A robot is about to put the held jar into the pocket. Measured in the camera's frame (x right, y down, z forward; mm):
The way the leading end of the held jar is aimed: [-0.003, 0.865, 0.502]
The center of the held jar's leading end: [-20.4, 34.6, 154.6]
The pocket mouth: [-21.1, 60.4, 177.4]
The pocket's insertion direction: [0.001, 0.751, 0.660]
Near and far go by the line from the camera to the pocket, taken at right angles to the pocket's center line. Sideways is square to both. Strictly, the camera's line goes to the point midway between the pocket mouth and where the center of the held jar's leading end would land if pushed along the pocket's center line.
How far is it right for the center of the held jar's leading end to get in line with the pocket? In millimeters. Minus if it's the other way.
-1

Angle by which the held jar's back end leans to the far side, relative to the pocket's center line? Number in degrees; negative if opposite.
11

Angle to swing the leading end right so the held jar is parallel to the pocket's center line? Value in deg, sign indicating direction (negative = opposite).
3

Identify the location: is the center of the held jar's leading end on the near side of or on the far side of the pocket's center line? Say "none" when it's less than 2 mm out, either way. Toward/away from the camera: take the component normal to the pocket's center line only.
none
